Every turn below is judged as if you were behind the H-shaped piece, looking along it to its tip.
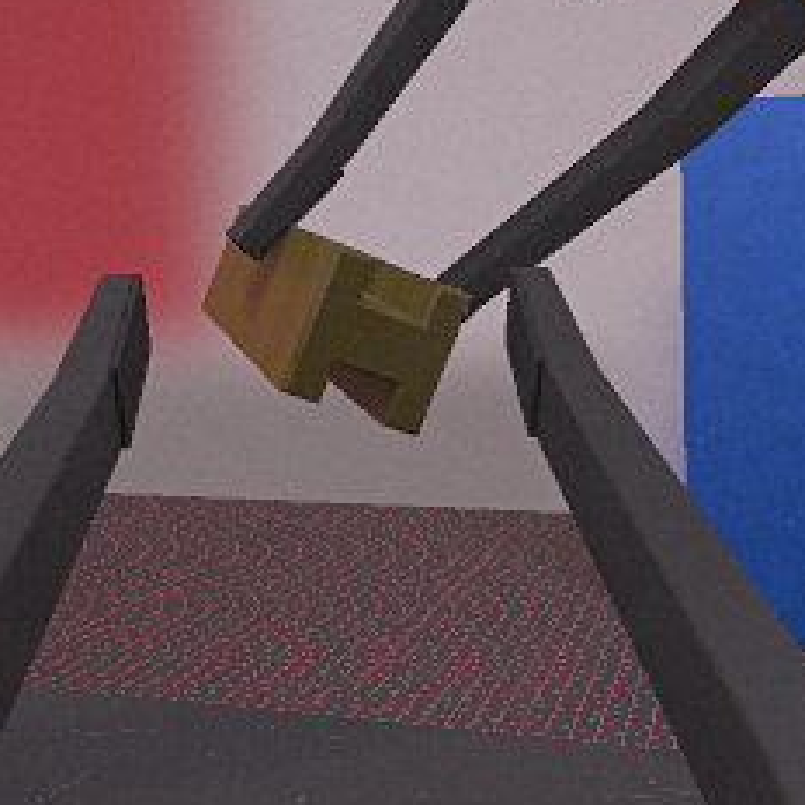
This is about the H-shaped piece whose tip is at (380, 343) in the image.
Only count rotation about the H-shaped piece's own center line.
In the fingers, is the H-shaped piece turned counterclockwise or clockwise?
clockwise
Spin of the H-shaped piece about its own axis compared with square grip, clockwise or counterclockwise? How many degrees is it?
clockwise, 24°
